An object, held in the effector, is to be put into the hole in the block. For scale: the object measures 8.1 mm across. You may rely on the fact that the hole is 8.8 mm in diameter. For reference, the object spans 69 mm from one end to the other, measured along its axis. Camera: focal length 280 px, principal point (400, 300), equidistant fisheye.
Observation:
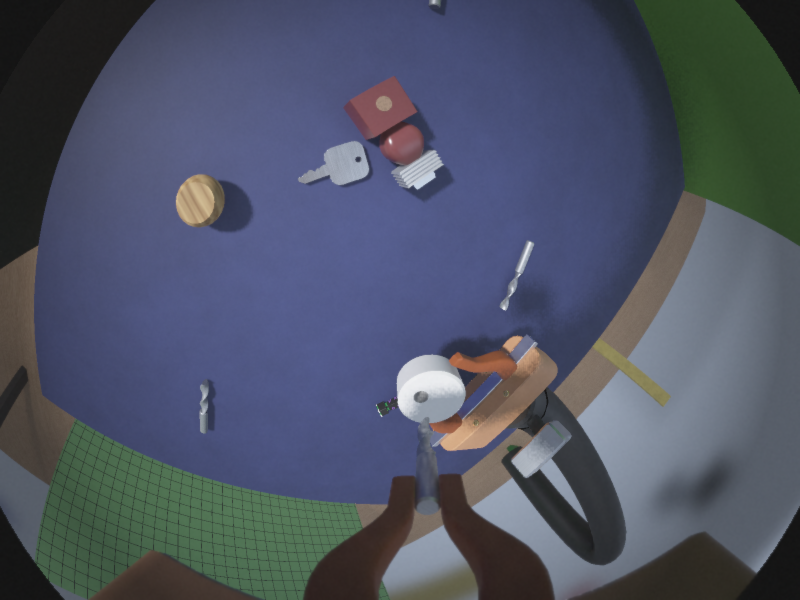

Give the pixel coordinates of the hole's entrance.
(421, 397)

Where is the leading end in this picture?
(425, 423)

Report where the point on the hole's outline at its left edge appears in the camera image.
(413, 398)

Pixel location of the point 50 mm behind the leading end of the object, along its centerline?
(426, 475)

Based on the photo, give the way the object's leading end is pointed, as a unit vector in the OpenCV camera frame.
[0.07, 0.03, 1.00]

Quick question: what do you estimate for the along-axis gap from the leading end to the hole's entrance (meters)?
0.0170 m

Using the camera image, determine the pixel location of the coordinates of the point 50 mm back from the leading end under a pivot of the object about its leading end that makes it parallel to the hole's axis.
(439, 504)

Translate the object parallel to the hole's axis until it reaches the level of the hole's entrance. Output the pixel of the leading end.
(421, 403)

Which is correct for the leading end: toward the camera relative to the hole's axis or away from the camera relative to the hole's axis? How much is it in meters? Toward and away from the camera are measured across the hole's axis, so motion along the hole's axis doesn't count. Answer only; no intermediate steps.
Away, 0.0046 m

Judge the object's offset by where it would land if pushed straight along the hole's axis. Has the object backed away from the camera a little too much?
Yes

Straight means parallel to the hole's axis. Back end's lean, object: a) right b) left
b

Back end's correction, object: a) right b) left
a

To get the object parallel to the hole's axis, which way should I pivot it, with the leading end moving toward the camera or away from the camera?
Toward

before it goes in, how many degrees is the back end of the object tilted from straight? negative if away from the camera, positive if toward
+21°
